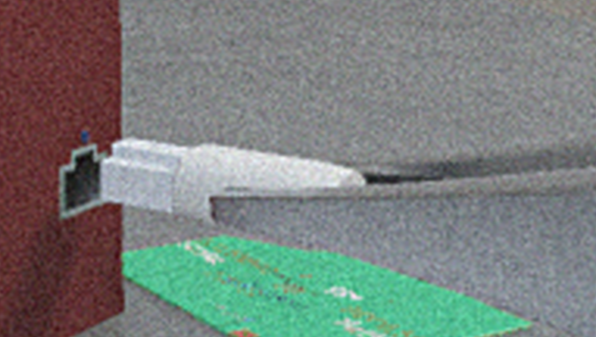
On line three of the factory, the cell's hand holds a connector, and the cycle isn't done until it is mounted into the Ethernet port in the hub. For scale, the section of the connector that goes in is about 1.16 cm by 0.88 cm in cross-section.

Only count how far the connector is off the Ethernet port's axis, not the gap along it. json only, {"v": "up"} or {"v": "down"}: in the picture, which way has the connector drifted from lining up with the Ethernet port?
{"v": "up"}
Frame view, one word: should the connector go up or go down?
down
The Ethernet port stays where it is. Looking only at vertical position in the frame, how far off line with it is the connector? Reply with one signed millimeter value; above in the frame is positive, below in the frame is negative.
+2.9 mm
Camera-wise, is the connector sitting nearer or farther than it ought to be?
nearer
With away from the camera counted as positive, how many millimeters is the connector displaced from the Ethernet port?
-2.0 mm
